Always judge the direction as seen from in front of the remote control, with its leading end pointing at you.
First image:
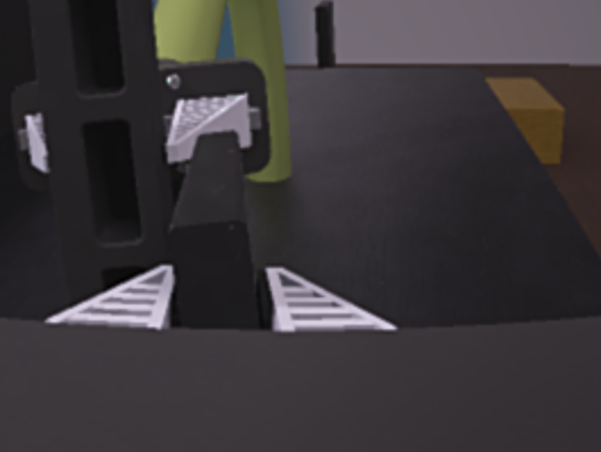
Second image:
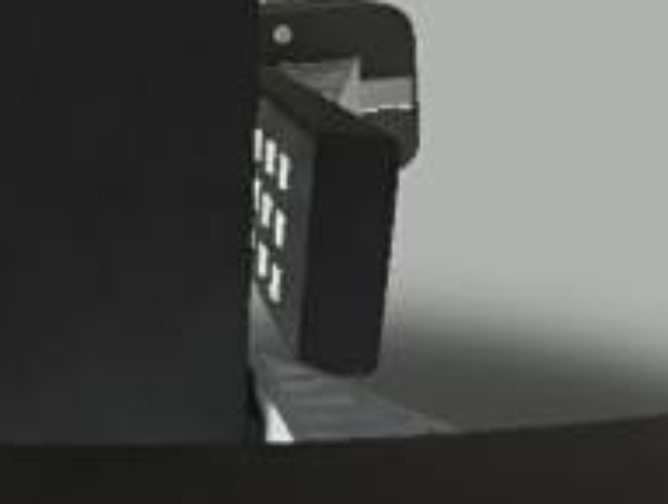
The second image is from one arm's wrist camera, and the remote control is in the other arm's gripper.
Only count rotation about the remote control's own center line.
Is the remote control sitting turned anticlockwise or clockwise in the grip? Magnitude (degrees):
Clockwise, 8 degrees
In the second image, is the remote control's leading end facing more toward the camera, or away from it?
Toward
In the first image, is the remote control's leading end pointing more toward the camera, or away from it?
Away
